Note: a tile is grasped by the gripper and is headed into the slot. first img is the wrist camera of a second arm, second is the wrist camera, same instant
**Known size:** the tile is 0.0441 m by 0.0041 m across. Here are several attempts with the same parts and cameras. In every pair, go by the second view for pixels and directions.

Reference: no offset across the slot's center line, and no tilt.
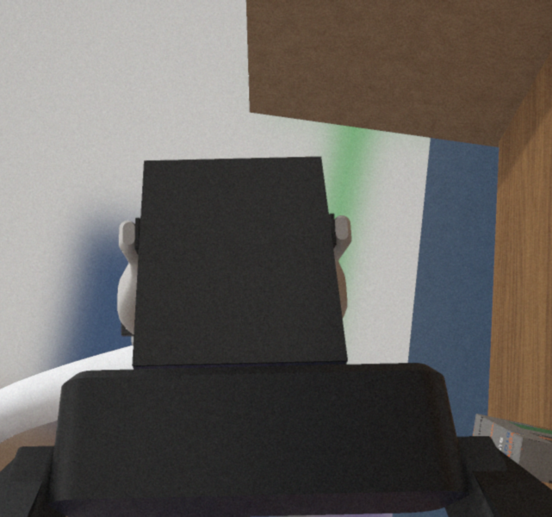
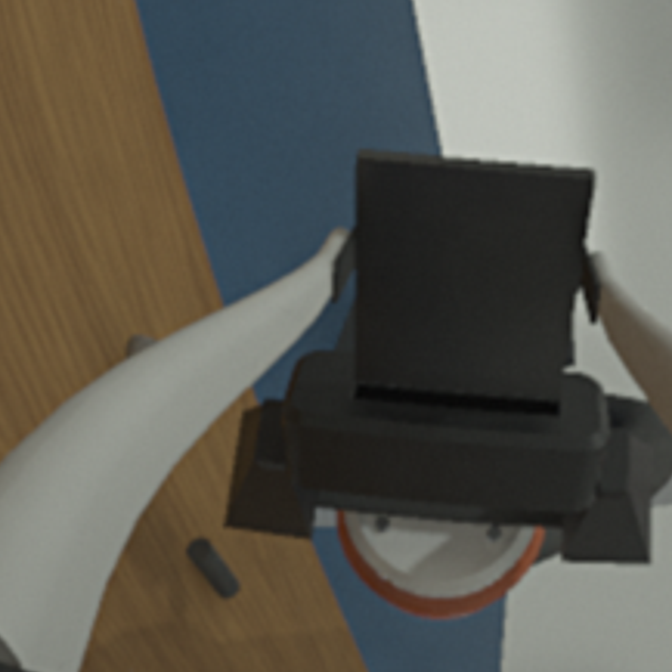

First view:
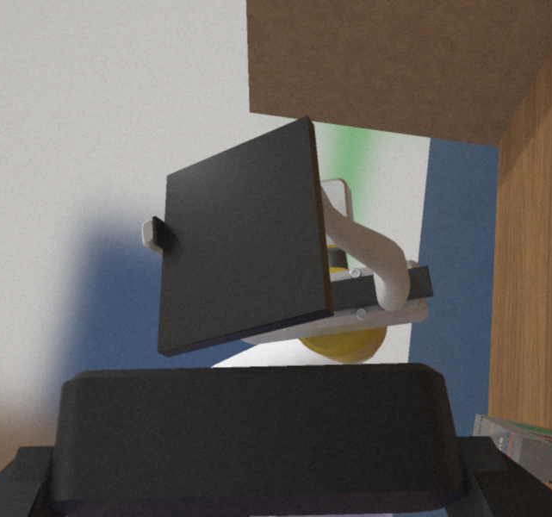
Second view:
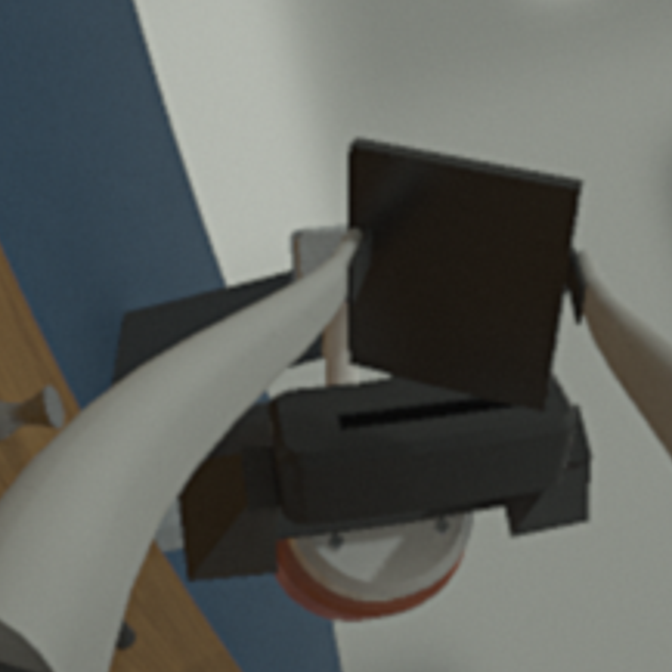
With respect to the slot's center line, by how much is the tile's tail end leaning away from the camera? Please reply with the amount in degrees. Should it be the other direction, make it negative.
0

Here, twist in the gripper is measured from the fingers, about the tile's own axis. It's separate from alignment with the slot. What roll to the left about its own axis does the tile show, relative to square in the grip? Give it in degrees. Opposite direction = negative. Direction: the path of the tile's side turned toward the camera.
13

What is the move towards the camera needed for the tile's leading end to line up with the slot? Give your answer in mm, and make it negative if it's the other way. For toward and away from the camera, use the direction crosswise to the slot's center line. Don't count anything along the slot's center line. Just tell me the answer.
-7.0

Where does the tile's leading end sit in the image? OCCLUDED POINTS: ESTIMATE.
(446, 383)

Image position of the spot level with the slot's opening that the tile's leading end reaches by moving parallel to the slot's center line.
(441, 431)

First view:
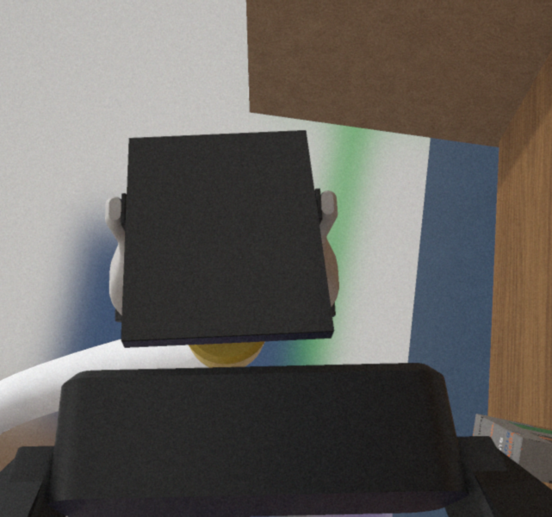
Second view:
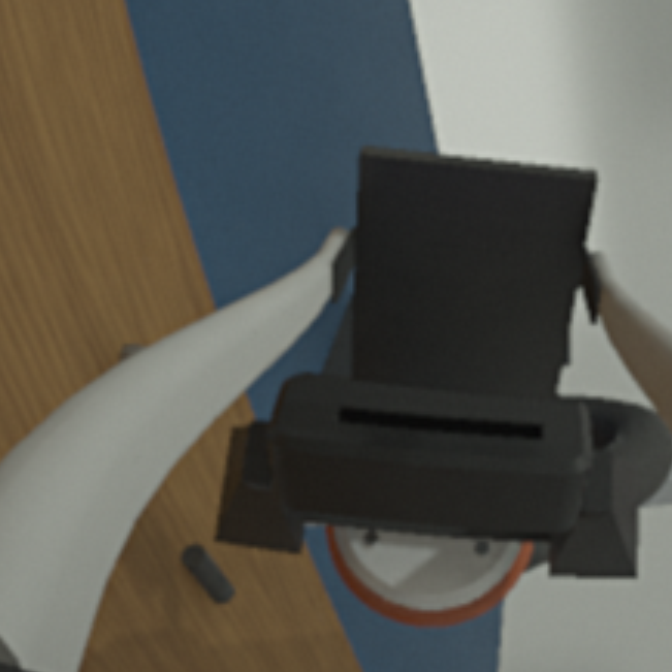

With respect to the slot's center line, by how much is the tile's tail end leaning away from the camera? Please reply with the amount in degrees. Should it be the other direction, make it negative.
2

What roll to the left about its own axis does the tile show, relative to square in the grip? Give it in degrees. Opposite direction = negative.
0

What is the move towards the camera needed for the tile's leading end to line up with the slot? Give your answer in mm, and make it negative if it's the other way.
1.6

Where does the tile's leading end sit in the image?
(453, 386)

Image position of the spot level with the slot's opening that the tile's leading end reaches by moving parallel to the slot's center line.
(451, 419)

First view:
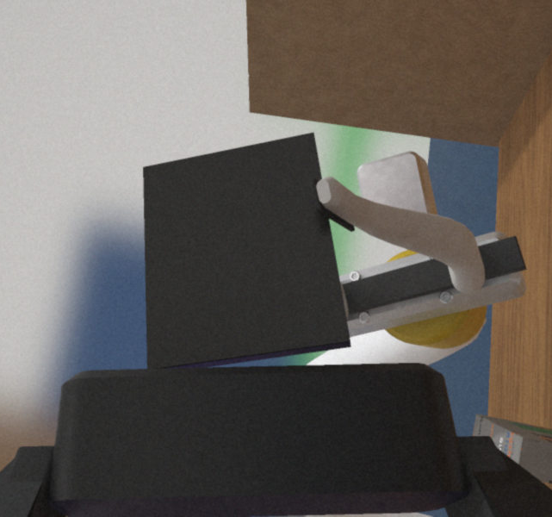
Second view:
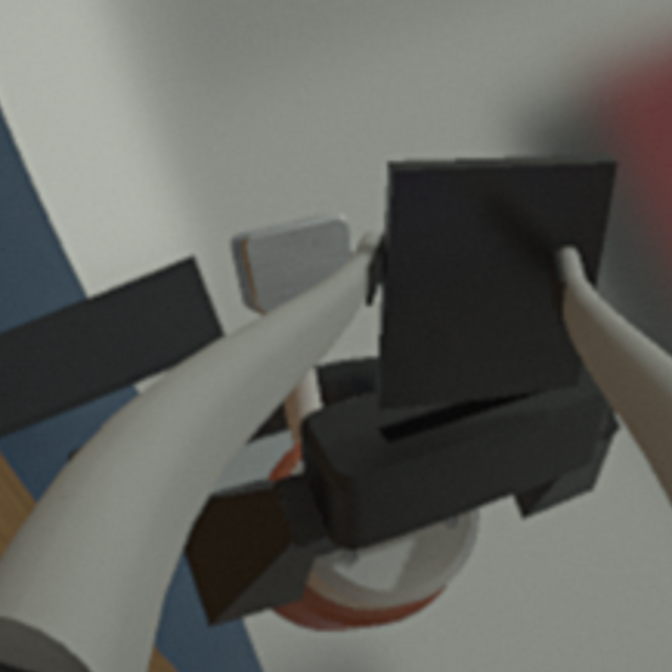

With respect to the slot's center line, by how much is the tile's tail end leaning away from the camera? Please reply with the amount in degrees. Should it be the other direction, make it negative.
5

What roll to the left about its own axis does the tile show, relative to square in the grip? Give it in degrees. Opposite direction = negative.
-19

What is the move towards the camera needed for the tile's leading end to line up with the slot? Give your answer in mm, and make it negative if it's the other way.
-4.3

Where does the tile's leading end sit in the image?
(479, 393)

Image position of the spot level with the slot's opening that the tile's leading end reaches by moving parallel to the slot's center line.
(476, 419)
